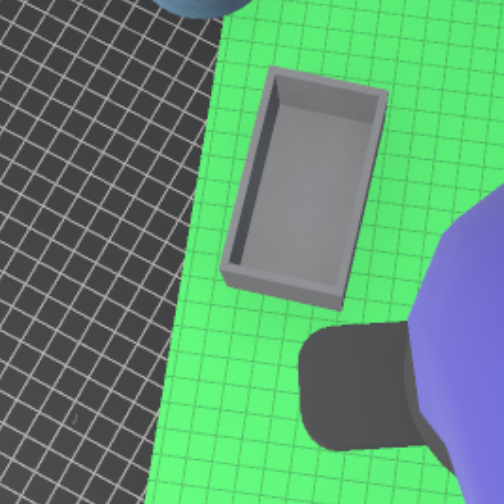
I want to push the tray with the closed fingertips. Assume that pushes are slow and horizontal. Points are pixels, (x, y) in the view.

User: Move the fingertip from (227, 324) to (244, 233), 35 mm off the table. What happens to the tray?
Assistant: It slides, and turns clockwise by about 10° (seen from above).
